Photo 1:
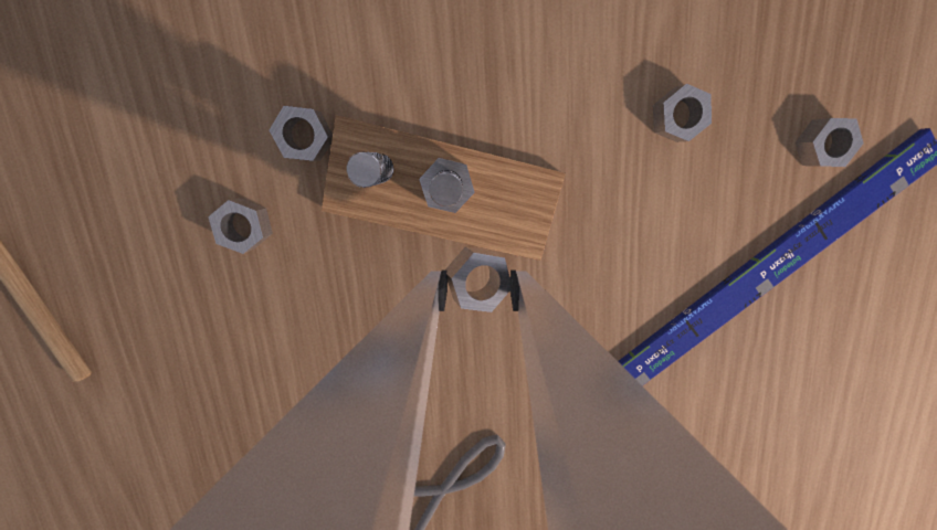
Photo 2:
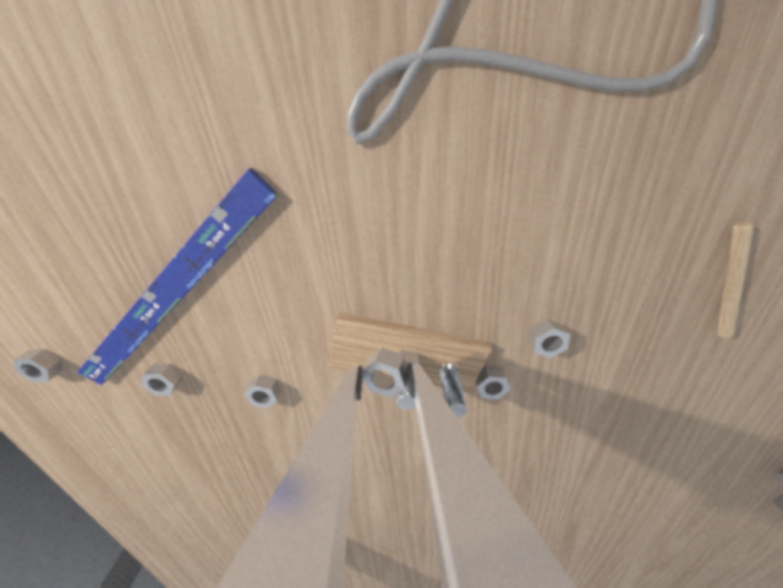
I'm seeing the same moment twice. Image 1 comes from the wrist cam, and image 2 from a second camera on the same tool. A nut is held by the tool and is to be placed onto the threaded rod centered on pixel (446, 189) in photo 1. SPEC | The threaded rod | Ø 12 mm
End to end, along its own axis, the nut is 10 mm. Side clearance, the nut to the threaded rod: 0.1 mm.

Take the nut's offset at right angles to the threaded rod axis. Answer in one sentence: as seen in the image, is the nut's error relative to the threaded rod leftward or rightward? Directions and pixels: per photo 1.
Its error is rightward.
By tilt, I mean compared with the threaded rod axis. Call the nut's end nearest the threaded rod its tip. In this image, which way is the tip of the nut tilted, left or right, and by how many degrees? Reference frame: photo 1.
Left, 16 degrees
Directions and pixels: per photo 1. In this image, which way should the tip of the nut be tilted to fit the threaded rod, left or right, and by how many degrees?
Right, 16 degrees
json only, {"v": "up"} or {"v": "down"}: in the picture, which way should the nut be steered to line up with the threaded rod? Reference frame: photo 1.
{"v": "up"}
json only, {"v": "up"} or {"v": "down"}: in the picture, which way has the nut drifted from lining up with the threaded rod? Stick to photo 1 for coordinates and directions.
{"v": "down"}
